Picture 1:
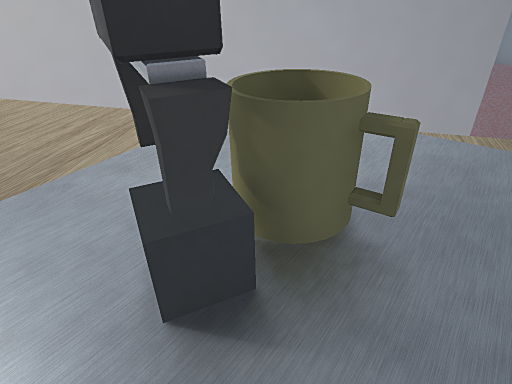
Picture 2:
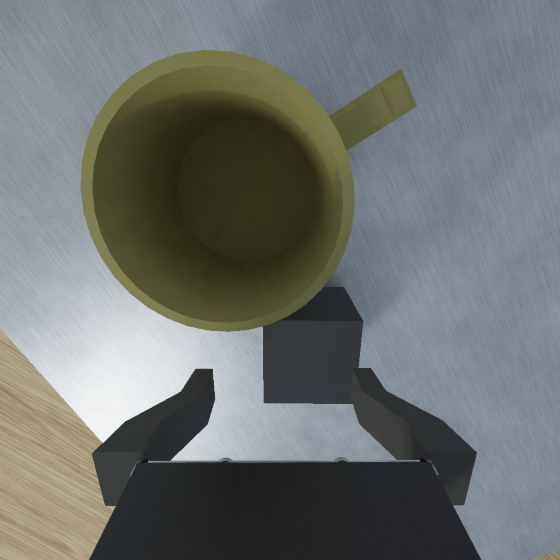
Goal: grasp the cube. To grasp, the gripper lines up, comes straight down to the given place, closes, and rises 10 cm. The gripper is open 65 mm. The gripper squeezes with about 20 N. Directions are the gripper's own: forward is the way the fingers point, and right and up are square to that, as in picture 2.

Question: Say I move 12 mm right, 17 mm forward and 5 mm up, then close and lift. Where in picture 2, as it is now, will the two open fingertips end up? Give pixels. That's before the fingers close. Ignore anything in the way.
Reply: [243, 355] and [369, 355]

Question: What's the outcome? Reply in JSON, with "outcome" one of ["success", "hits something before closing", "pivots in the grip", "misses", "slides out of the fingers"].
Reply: {"outcome": "success"}

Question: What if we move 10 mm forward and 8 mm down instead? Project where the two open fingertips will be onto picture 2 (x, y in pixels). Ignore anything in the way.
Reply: [219, 386] and [347, 386]

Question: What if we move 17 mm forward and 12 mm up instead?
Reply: [219, 343] and [346, 342]
